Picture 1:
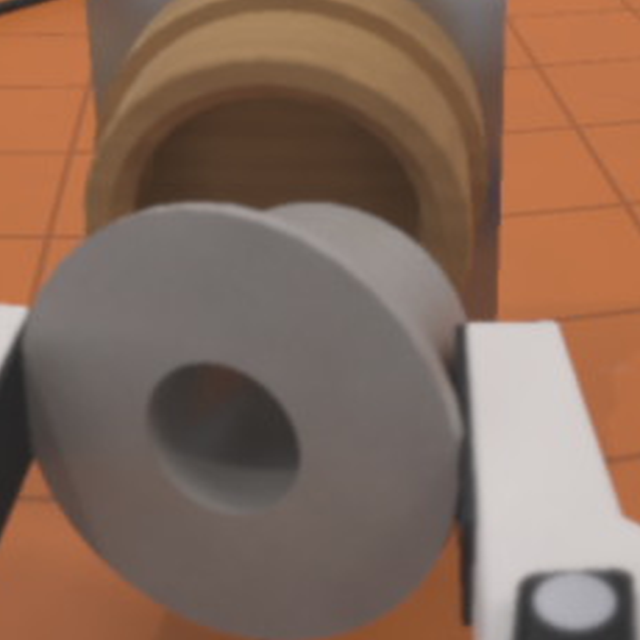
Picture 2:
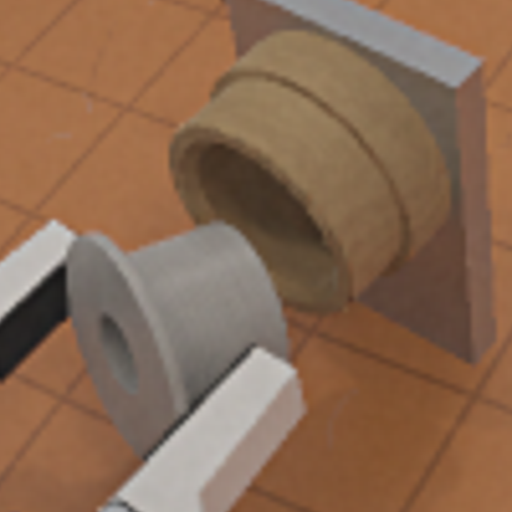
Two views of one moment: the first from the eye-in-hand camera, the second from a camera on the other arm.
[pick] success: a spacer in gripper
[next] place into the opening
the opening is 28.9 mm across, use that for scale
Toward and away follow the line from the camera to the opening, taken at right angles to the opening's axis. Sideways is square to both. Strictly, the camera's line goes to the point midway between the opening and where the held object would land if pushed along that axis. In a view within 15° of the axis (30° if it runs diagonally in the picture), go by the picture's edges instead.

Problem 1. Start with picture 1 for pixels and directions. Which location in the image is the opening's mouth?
(274, 238)
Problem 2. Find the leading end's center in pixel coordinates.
(327, 345)
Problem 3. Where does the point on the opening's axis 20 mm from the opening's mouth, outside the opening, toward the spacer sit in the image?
(248, 356)
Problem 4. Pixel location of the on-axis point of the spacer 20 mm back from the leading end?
(230, 431)
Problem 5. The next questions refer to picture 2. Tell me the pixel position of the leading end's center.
(242, 306)
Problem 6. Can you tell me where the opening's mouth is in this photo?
(256, 224)
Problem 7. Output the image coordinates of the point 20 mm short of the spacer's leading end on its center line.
(128, 350)
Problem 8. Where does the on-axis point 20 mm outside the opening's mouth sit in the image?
(171, 307)
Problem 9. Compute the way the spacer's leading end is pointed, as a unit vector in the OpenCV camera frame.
[0.76, -0.30, 0.58]
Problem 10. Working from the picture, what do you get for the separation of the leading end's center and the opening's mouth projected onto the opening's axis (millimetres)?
11 mm
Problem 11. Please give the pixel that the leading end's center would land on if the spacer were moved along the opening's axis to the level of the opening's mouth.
(288, 260)
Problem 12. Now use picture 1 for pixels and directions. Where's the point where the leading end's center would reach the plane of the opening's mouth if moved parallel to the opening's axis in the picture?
(334, 281)
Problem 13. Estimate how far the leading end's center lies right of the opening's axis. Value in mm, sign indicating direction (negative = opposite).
7
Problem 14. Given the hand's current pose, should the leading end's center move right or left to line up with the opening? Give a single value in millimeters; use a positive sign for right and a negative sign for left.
-7
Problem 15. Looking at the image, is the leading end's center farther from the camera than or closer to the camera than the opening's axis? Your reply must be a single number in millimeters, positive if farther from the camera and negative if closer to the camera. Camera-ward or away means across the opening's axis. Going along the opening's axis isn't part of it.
4
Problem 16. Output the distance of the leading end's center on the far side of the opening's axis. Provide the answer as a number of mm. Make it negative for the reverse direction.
4
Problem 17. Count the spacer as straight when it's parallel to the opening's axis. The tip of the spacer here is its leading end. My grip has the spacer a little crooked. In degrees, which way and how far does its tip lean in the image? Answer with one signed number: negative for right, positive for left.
-19°
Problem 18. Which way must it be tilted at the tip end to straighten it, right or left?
left
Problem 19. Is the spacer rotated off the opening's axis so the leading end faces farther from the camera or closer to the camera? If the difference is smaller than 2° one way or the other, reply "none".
farther
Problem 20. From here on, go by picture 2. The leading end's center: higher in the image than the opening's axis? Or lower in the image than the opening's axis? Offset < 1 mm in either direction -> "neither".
lower
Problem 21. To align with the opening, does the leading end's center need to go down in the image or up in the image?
up
